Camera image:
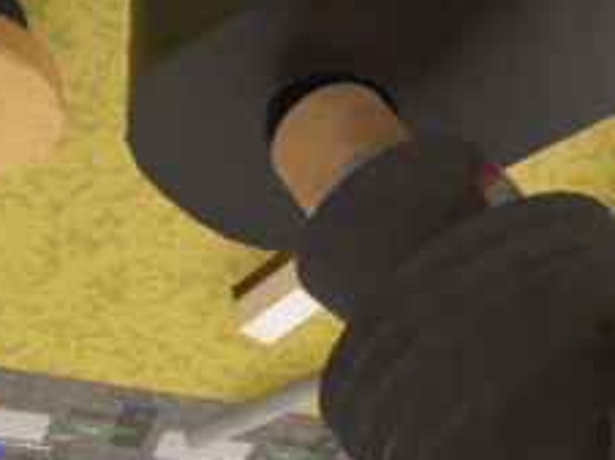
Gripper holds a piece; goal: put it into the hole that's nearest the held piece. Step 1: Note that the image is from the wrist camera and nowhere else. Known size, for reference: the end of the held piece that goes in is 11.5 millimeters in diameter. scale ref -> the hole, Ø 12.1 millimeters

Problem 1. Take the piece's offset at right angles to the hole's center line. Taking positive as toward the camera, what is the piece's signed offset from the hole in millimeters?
+2 mm

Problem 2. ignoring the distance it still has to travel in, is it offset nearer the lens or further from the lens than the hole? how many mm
nearer the lens, 2 mm

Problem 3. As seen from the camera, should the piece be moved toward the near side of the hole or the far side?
far

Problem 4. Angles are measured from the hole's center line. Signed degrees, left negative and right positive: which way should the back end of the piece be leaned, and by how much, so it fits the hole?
-26°

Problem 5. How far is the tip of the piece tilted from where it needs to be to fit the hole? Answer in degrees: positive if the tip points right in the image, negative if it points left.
-26°

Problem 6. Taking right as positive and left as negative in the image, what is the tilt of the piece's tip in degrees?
-26°
